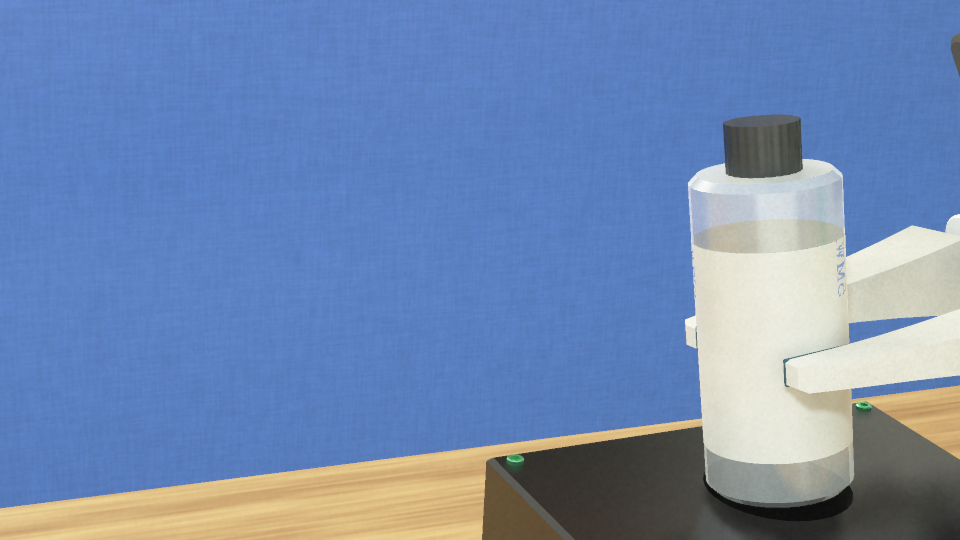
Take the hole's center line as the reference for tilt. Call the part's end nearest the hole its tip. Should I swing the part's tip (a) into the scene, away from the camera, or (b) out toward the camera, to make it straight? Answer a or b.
a
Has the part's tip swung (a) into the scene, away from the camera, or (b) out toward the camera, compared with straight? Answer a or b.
b
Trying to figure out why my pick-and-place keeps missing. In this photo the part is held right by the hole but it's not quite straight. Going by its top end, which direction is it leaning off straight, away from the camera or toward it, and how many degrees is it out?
Away from the camera, 4°
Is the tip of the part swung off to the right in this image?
Yes.
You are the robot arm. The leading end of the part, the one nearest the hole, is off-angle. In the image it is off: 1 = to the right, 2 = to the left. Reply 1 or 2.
1
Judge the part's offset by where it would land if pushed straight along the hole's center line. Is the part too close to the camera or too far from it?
Too close
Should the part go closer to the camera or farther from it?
Farther
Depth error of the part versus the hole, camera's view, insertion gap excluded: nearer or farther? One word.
nearer
